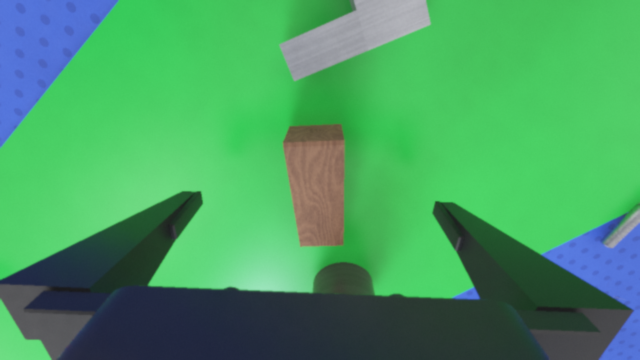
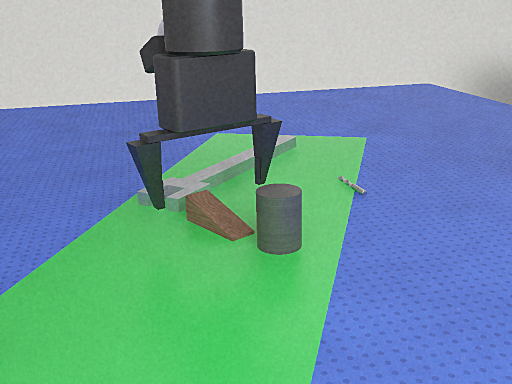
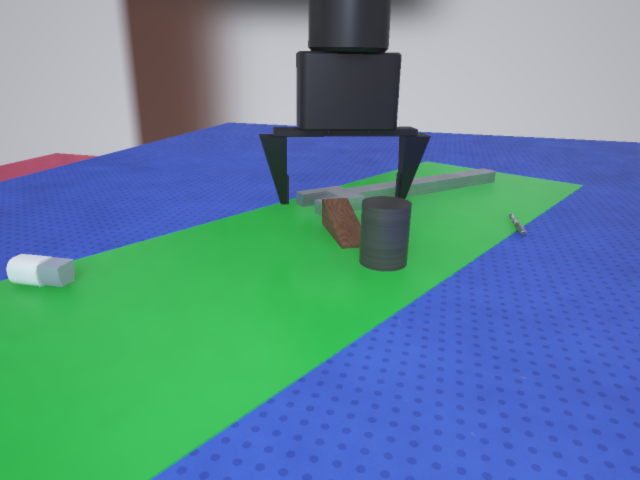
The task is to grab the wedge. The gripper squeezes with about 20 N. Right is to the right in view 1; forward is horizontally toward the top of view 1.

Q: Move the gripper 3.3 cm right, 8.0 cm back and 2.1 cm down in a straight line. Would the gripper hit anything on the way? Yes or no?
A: No
